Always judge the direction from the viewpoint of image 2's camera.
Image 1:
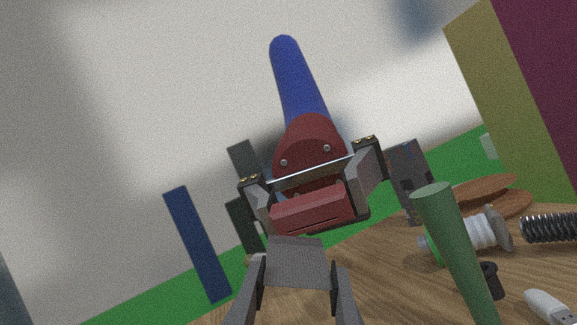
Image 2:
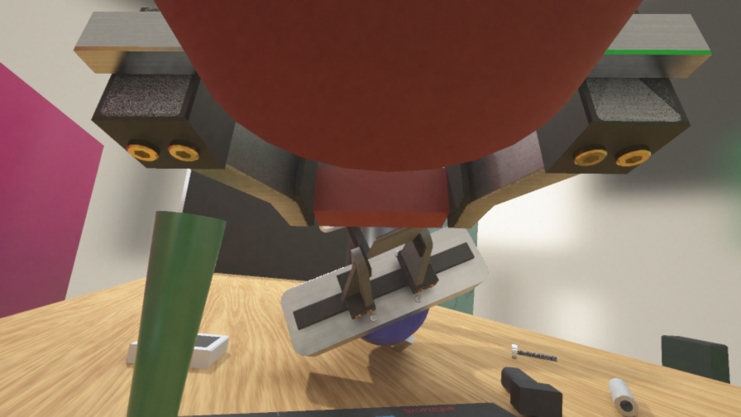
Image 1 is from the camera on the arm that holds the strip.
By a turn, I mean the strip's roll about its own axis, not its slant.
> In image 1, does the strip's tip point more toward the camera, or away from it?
Away
